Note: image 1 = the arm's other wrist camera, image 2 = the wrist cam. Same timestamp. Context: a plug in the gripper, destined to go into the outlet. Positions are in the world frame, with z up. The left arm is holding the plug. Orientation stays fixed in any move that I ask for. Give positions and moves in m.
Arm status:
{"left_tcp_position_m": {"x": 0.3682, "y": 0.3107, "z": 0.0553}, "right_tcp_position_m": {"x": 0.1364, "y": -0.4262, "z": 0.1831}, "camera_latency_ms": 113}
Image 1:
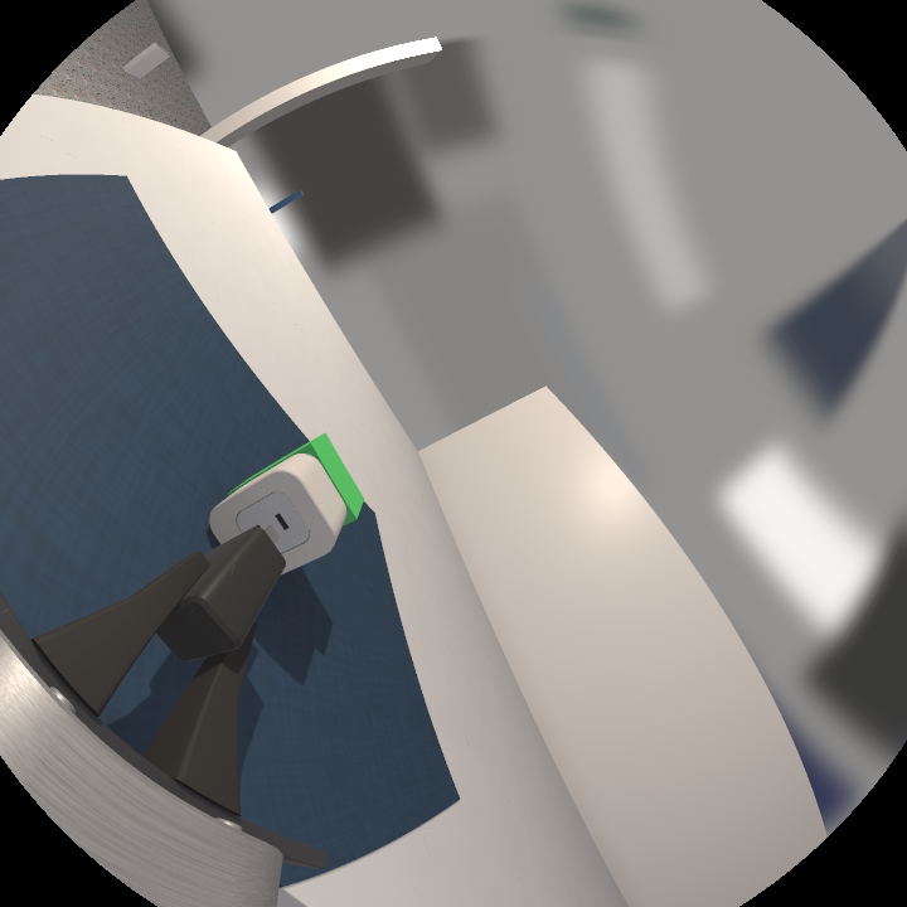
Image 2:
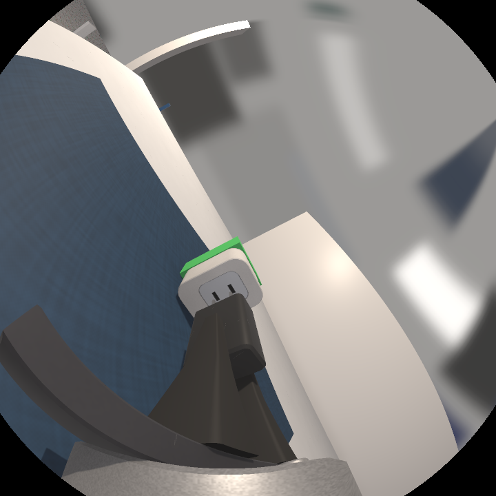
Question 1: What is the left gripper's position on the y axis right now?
0.3107
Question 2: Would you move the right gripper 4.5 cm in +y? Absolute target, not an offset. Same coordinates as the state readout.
{"x": 0.1364, "y": -0.3812, "z": 0.1831}
